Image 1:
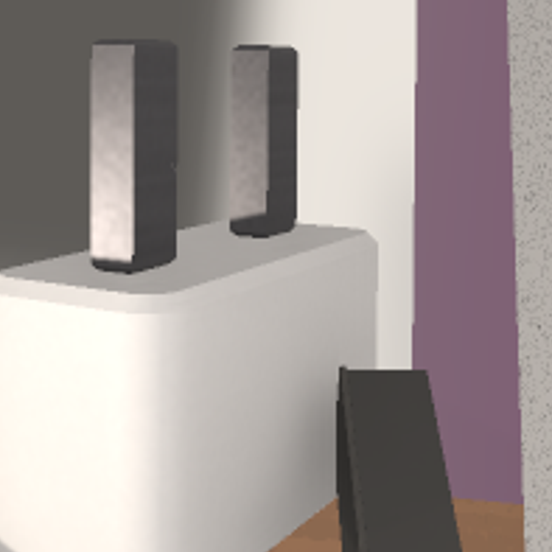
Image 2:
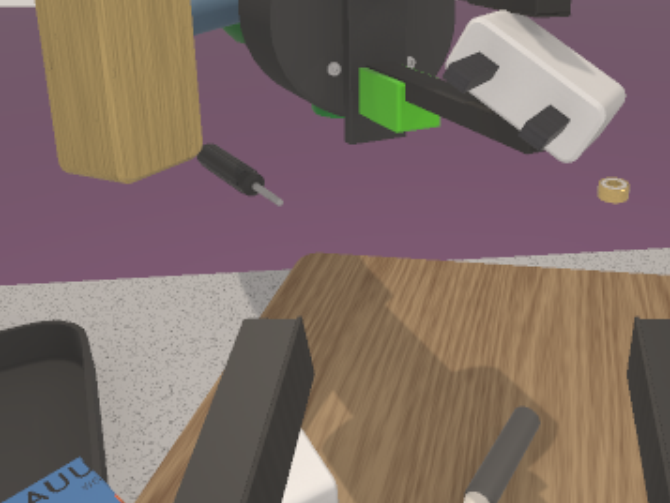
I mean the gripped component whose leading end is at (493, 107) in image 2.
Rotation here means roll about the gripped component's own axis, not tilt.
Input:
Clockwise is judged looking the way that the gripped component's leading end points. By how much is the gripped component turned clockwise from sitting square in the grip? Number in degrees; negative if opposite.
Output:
-29.8
